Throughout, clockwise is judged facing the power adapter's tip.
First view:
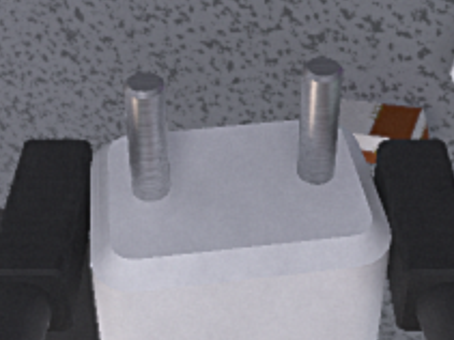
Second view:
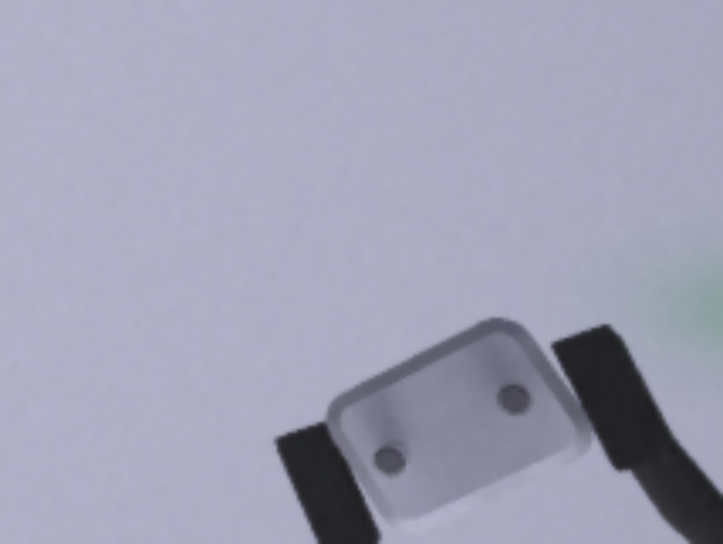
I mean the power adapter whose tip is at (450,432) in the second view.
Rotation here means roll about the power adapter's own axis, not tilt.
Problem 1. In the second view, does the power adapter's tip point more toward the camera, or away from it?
toward

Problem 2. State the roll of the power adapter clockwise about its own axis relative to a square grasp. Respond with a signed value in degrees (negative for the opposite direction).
-8
